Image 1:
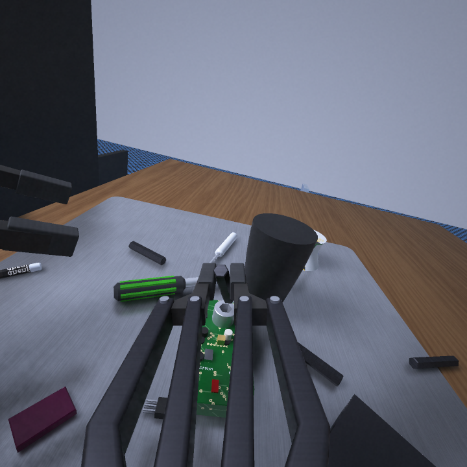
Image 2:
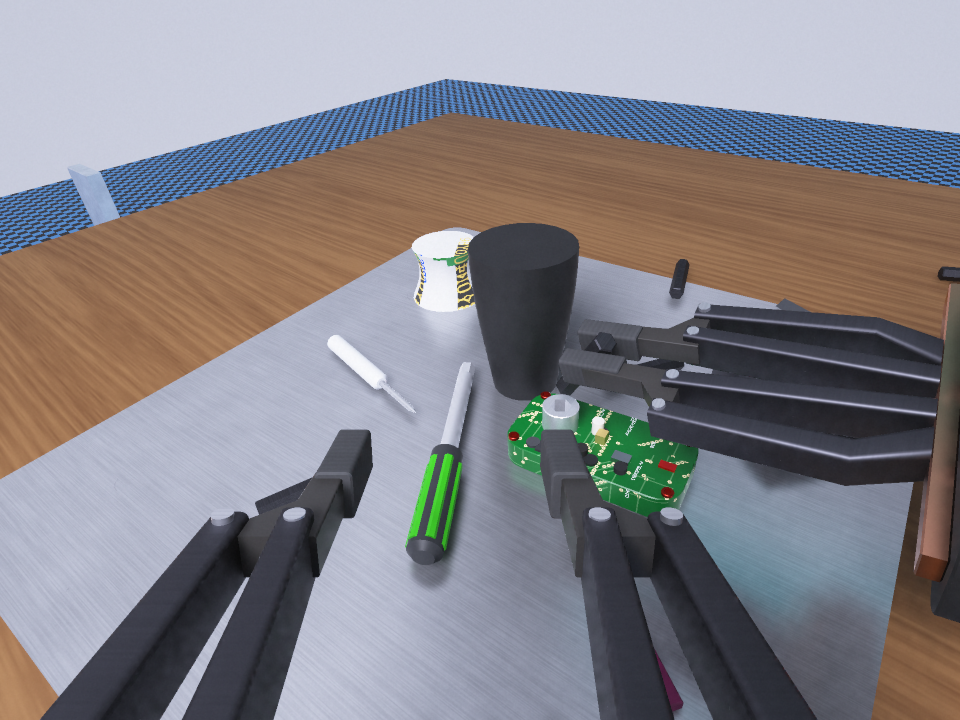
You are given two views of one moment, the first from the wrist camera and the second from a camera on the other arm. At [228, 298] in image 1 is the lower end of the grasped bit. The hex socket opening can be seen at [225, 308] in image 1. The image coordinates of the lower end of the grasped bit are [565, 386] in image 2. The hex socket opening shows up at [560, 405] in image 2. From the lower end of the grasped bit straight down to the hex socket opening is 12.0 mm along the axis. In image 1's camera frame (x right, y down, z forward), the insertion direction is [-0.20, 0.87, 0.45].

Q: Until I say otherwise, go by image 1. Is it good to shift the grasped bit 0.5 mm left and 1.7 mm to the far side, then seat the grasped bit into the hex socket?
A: No. Swing the grasped bit's top 10.8 degrees right and 30.9 degrees to the far side, pivoting on its tip. Then make that move, and slide it straight in.
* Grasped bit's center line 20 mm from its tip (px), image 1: [225, 288]
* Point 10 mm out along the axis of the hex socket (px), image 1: [228, 298]
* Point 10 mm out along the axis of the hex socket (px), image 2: [561, 389]
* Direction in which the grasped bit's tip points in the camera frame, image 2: [-0.21, 0.42, 0.88]
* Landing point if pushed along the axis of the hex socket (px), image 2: [564, 406]
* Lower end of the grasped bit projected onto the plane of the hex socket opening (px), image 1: [225, 309]
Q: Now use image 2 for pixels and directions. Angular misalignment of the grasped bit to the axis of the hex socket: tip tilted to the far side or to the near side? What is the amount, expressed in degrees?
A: 27.1 degrees to the far side
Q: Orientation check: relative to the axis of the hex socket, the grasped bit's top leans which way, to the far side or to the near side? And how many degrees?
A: 27.1 degrees to the near side
